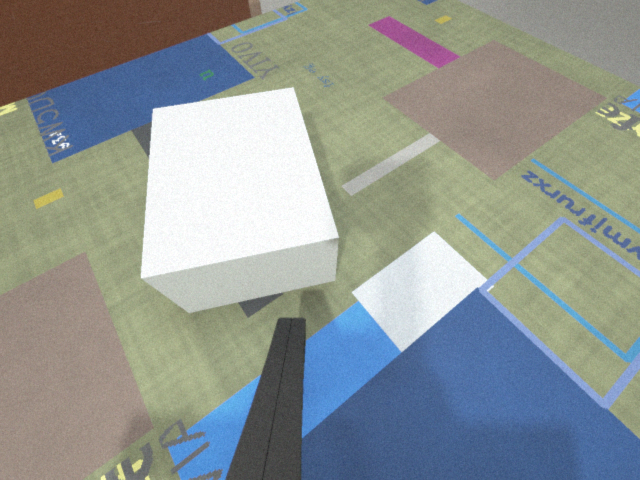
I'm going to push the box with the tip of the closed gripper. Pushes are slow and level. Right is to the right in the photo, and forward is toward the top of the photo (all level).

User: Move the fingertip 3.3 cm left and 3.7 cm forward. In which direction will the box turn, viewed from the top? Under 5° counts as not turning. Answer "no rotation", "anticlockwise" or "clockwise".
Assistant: clockwise

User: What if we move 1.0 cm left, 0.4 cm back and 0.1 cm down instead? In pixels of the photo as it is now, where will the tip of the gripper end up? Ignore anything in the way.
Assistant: (260, 338)

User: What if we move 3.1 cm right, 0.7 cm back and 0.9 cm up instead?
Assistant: (404, 343)
